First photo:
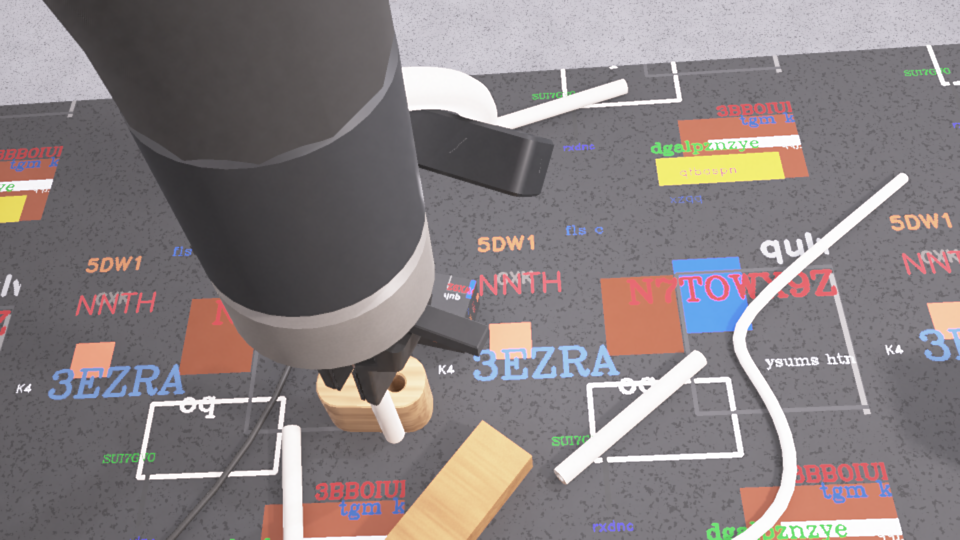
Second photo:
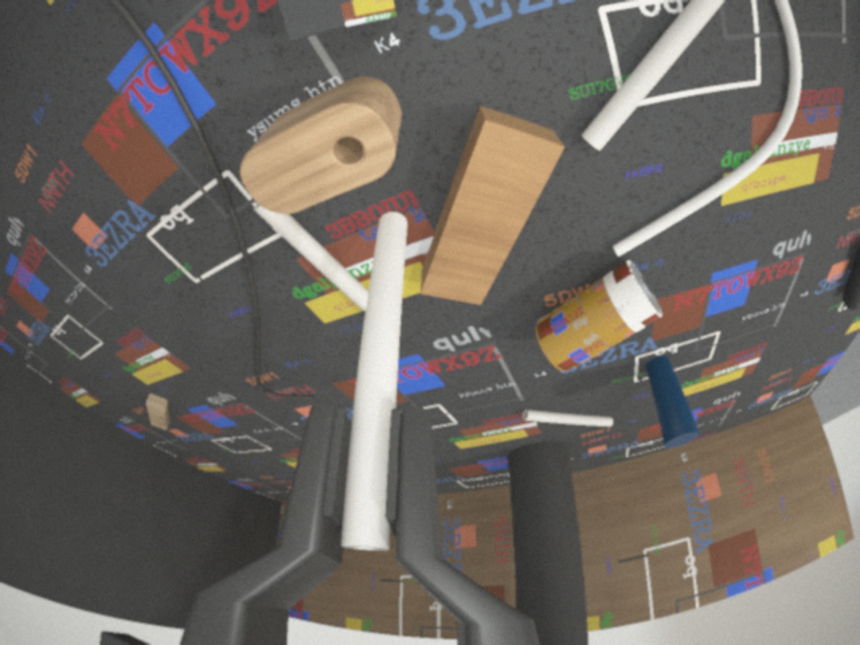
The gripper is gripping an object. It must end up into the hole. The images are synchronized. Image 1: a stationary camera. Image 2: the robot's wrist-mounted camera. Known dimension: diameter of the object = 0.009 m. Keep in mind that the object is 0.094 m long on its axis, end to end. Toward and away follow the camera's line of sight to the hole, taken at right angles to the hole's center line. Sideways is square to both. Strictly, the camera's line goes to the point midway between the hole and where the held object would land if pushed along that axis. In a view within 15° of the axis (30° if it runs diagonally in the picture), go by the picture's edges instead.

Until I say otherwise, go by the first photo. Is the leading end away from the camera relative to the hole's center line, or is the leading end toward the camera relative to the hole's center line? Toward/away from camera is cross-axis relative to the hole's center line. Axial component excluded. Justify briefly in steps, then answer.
The first photo: leading end at (394, 433), hole at (395, 382)
The second photo: leading end at (393, 223), hole at (347, 152)
Let g be the gap along the axis, d the offset away from the first photo's camera, and s the offset to the right in the first photo
s ≈ -9.1 mm
In the first photo it looks -21.4 mm out along the axis: 0.45 g + 0.89 d + 0.02 s = -21.4
In the second photo it looks 16.3 mm out along the axis: 0.47 g - 0.26 d - 0.85 s = 16.3
Solving: g = 3.9 mm, d = -25.8 mm
Answer: Toward
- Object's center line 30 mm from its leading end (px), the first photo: (383, 407)
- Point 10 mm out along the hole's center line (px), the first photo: (391, 373)
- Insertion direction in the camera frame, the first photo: [0.08, 0.53, 0.85]
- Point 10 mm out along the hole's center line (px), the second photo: (341, 167)
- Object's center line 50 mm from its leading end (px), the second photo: (379, 352)
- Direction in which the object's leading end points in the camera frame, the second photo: [0.00, -0.78, 0.63]
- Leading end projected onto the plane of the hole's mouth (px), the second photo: (394, 216)
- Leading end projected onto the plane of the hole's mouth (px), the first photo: (395, 437)

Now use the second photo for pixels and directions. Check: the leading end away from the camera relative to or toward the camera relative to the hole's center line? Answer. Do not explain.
Away

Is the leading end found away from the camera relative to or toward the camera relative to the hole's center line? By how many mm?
Away, 19.8 mm
